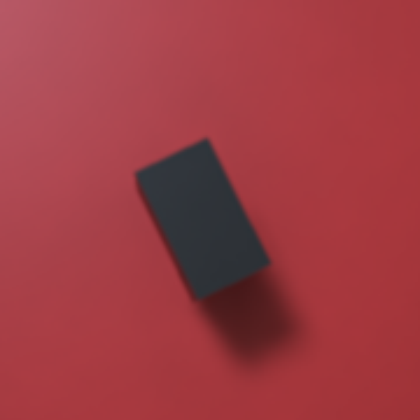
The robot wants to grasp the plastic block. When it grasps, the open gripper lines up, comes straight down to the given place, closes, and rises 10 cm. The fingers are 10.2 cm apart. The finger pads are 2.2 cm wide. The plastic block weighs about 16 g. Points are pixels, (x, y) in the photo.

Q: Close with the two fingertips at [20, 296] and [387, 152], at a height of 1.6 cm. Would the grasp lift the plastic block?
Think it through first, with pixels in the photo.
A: Way in: clear.
The fingers overlap it by 0.9 cm from their tips.
Width at the pads: 2.1 cm
Once gripped, the pads press on it head-on.
Weight: about 16 g
Center of mass: [199, 224], 0.1 cm horizontally from the middle of where it's gripped
The pads can hold that.
Answer: Yes
